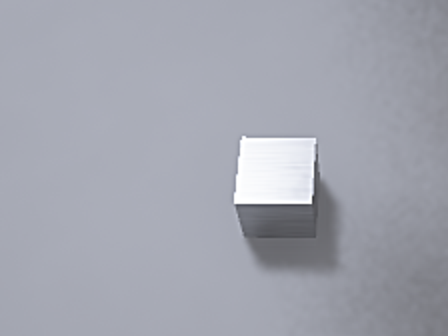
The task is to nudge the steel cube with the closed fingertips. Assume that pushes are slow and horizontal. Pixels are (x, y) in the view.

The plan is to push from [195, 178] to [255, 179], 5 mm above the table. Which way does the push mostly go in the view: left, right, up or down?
right

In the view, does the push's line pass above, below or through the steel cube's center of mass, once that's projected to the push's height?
Above it

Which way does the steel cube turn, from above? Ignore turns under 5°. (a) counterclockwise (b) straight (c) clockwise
c
